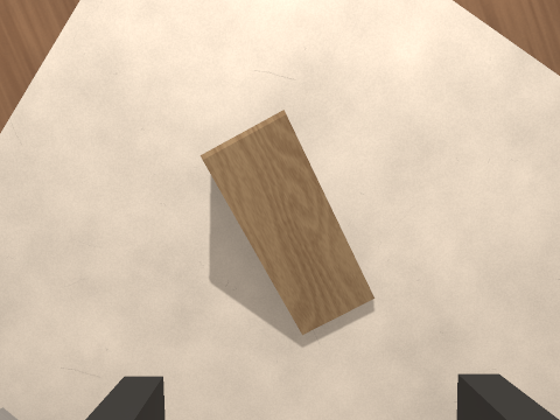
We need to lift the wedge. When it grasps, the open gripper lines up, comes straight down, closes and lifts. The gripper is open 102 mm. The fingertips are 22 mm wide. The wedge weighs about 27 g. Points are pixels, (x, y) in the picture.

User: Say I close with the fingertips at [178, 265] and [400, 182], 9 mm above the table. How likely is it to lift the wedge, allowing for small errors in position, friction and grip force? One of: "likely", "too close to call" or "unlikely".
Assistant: likely
